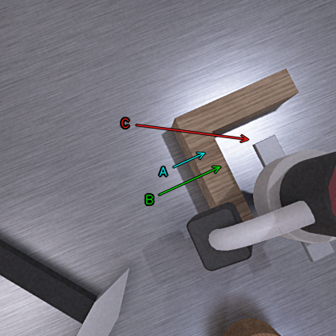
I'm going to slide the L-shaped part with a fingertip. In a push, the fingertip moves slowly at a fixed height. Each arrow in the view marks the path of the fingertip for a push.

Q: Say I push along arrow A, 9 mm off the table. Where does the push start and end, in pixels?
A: From (173, 167) to (204, 153)

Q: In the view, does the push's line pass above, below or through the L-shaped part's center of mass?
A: Through it

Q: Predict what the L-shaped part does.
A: It slides along with almost no turn.
